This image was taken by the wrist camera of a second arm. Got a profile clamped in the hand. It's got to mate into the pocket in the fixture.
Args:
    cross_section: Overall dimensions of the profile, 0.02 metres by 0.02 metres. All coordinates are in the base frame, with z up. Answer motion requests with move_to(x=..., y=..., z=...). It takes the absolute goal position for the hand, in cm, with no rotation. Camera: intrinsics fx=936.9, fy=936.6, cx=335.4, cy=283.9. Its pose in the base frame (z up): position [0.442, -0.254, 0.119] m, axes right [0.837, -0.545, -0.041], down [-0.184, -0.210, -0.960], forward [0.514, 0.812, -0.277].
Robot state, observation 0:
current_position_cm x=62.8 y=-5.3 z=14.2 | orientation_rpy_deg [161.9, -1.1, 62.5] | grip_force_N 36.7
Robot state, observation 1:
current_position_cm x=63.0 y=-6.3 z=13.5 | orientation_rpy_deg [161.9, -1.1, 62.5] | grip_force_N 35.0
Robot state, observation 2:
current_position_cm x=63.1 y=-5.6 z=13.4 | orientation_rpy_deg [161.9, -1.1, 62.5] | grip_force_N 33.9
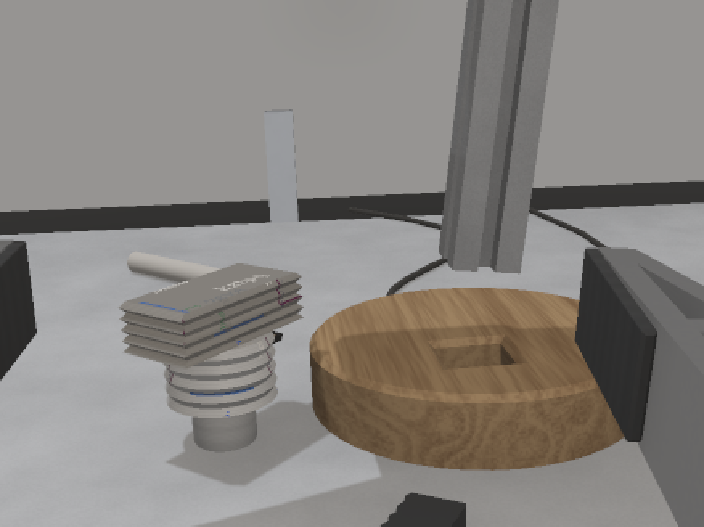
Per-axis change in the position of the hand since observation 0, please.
x=0.3 y=-0.3 z=-0.8

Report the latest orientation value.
[161.9, -1.1, 62.5]
